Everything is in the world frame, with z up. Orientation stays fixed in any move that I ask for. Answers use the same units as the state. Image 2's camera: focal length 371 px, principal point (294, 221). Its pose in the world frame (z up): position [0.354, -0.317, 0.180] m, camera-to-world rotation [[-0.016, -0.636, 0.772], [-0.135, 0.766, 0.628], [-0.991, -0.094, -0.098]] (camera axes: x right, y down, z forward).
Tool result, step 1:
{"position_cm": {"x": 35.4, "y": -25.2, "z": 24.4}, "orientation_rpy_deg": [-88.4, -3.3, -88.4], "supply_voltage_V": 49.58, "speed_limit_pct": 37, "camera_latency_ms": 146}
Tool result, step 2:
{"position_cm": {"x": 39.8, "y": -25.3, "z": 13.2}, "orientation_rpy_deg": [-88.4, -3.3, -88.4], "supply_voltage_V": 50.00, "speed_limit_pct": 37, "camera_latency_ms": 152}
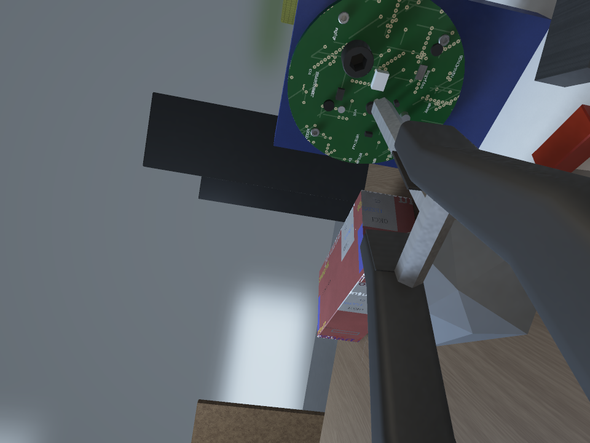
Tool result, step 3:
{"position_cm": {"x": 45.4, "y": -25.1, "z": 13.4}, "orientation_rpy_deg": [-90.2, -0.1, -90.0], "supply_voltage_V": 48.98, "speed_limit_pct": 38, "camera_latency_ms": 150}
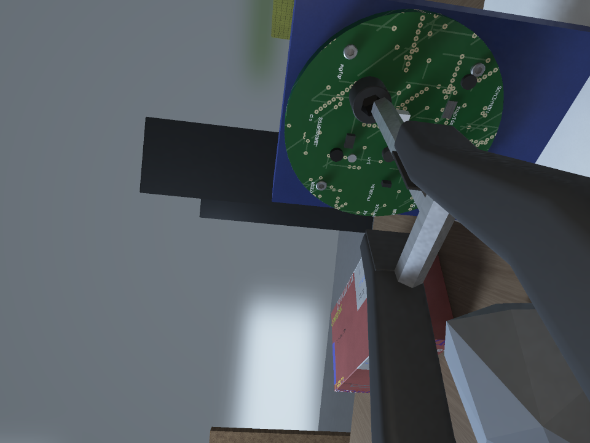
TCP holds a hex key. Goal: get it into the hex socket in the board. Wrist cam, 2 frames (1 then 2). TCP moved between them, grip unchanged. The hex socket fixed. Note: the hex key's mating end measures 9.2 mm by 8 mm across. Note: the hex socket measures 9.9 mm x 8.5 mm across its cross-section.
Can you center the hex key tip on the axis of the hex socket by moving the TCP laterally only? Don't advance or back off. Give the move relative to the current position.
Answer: {"x": 0.0, "y": 0.0, "z": 0.4}

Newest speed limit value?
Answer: 38%

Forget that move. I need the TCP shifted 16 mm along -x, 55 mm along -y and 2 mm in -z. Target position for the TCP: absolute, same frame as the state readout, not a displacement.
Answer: {"x": 43.8, "y": -30.6, "z": 13.2}

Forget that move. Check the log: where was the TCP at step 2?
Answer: {"x": 39.8, "y": -25.3, "z": 13.2}
